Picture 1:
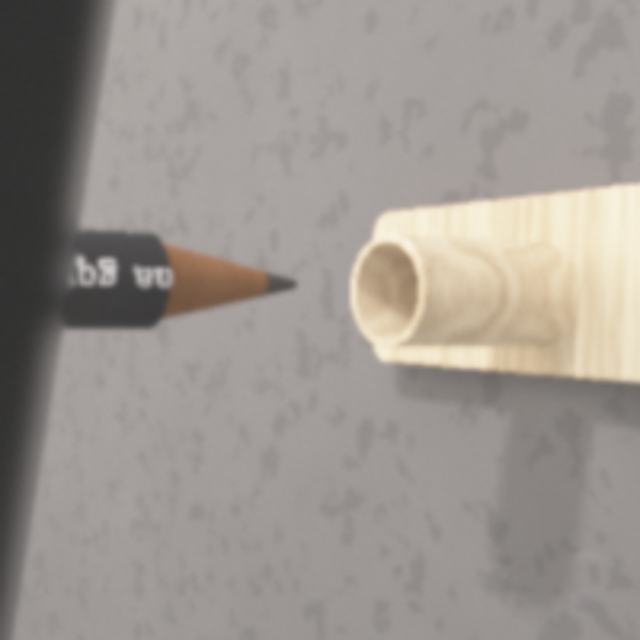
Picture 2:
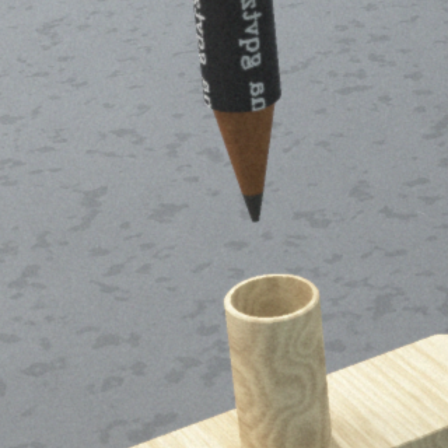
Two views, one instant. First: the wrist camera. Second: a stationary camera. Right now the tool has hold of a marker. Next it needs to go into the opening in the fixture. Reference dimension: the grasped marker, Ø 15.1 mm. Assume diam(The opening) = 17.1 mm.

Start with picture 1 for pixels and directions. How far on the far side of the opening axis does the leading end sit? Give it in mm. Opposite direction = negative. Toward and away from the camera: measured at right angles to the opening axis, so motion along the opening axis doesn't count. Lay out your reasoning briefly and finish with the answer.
Picture 1: leading end at [294, 284], opening at [385, 290]
Picture 2: leading end at [255, 220], opening at [271, 296]
Let g be the gap along the axis, d the offset away from picture 1's camera, and s the offset downward in picture 1
s ≈ -0.7 mm
In picture 1 it looks 14.6 mm out along the axis: 0.77 g + 0.63 d = 14.6
In picture 2 it looks 15.3 mm out along the axis: 0.87 g - 0.2 d - 0.45 s = 15.3
Solving: g = 17.6 mm, d = 1.7 mm
Final answer: 1.7
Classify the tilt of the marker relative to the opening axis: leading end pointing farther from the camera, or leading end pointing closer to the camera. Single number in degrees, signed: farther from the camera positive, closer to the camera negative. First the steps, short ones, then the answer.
If it were straight, the marker would be seen about 56° from end-on
It's seen about 56° from end-on
Its tail end leans 56 - 56 = 0°
Final answer: 0
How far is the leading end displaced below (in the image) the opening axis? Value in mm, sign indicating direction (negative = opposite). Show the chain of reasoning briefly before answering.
Leading end at [294, 284], opening at [385, 290]
Gap along the axis ≈ 17.6 mm
Pushed straight in, it lands at [380, 286]
Its miss has a component of 3.8 px up in the image
Scale that way ≈ 5.83 px/mm
Offset = 3.8 / 5.83 = 0.7 mm
Final answer: -0.7
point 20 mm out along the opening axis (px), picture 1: [287, 288]
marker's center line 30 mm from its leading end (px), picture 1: [129, 280]
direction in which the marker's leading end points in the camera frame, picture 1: [0.91, 0.02, 0.42]
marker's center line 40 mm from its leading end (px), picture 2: [236, 34]
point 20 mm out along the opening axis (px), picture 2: [262, 208]
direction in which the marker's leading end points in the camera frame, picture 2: [0.10, 0.91, 0.40]
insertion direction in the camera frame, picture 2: [0.10, 0.91, 0.39]
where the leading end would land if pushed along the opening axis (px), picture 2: [263, 297]
